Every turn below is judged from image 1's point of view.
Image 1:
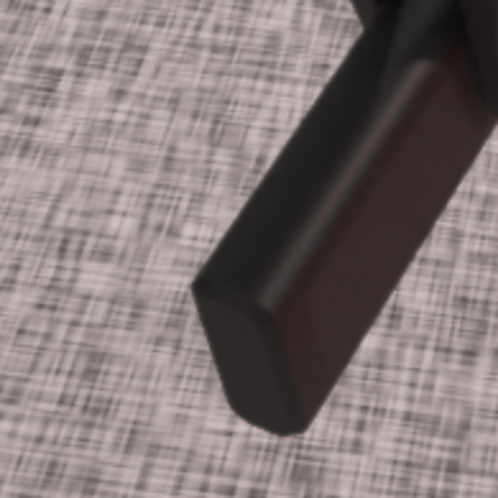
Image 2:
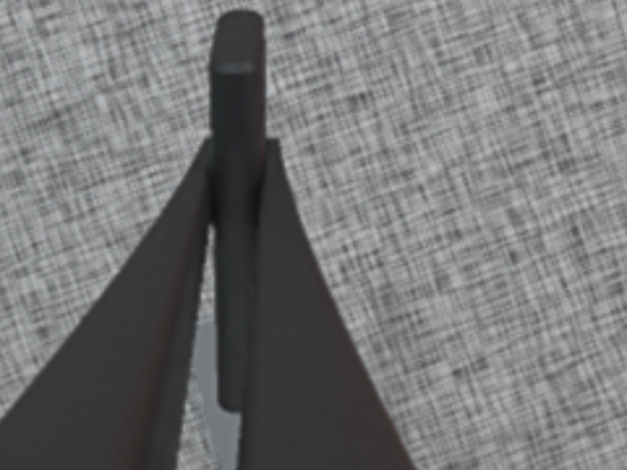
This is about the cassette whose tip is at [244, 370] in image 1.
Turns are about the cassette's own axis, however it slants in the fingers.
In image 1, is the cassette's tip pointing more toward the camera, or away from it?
Toward
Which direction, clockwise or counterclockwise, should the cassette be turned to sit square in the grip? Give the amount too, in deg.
Counterclockwise, 1°
